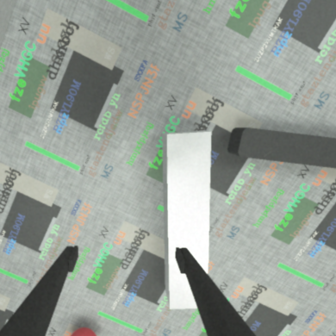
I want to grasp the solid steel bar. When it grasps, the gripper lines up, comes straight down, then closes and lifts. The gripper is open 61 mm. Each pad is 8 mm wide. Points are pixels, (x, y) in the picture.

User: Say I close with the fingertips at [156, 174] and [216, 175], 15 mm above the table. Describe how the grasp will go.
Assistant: It swings in the fingers, since they grip too far from its center of mass.
